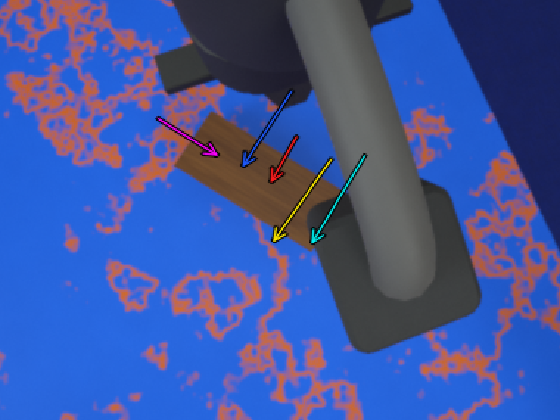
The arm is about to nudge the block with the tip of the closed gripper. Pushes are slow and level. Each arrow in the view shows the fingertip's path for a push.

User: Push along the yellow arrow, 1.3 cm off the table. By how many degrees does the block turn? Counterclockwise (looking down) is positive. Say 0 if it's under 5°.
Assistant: -51
